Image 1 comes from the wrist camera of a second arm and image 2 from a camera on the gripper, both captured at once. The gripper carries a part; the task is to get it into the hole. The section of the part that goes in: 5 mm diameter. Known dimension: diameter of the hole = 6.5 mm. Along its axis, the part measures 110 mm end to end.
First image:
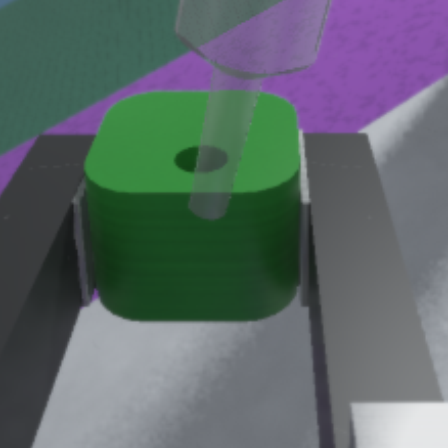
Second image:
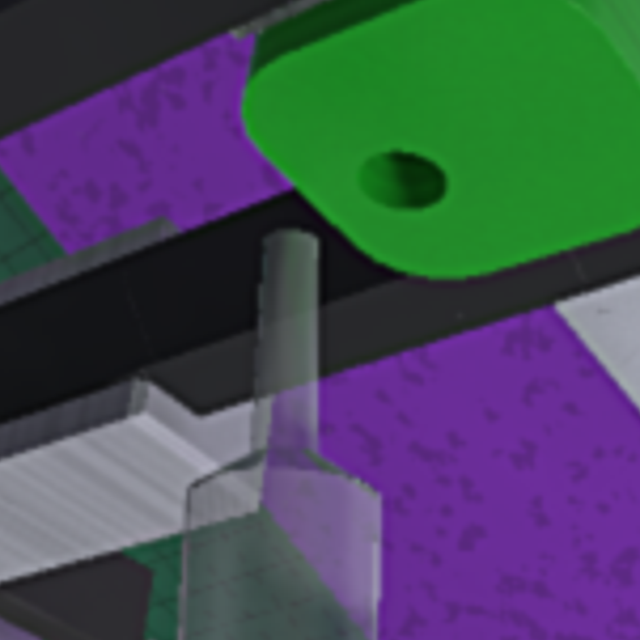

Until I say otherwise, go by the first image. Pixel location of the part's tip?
[207, 207]

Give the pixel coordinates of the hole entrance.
[201, 158]

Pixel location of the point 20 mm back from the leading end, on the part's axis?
[246, 39]

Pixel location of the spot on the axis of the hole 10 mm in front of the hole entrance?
[198, 83]

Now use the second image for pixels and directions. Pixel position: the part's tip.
[291, 241]

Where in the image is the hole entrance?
[402, 181]

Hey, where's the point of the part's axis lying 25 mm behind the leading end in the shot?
[281, 565]

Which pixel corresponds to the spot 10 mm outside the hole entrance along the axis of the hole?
[387, 297]

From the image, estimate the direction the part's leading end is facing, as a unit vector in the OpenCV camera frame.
[0.00, -0.96, 0.28]

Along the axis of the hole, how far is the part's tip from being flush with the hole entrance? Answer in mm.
0.6 mm

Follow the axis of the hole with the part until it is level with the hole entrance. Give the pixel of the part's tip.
[292, 235]

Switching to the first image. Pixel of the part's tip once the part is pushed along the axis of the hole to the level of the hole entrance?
[207, 212]

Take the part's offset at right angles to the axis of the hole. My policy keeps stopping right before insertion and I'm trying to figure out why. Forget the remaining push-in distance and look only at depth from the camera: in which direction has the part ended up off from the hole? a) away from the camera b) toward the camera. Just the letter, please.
b

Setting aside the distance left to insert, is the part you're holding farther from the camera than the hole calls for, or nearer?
Nearer

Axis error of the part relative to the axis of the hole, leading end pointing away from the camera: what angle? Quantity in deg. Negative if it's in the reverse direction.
3

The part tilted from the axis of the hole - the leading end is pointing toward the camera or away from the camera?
away

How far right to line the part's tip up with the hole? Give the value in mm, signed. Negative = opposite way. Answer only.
-0.5

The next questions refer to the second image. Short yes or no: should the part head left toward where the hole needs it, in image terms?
No

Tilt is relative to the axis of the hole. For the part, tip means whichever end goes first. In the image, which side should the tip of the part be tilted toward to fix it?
Right

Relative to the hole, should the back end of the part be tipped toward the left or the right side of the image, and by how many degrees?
Toward the left side, 7 degrees
